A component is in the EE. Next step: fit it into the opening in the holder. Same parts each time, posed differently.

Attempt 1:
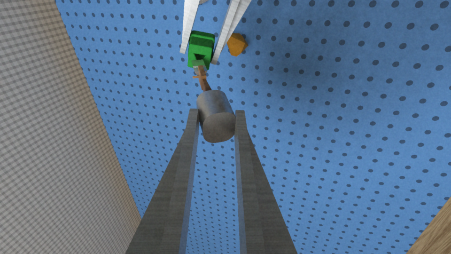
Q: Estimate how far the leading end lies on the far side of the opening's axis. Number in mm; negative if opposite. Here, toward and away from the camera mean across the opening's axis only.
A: 1.3
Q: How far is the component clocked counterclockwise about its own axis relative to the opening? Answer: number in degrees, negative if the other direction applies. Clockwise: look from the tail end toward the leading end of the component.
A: 9
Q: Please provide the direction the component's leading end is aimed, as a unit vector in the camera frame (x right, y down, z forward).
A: [-0.25, -0.65, 0.72]

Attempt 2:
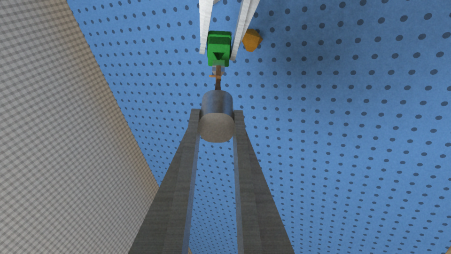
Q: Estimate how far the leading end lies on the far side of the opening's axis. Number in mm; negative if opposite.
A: 0.0
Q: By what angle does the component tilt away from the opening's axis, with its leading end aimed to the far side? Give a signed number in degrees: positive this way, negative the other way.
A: 0
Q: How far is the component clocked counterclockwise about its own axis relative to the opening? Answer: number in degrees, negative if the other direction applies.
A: 0
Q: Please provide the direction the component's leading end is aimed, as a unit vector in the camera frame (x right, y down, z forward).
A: [-0.01, -0.66, 0.75]

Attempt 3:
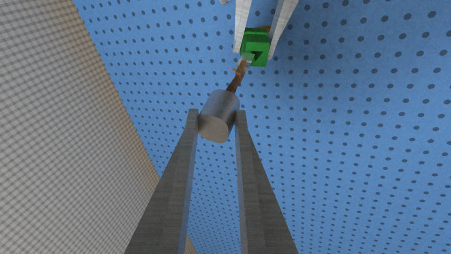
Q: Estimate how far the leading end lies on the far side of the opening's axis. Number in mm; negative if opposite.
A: -2.3
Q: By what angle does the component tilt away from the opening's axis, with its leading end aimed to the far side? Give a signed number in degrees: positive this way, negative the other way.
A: 0
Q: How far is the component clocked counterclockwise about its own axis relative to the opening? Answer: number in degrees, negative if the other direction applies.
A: 0
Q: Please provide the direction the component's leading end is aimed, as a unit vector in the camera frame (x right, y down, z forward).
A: [0.32, -0.71, 0.63]
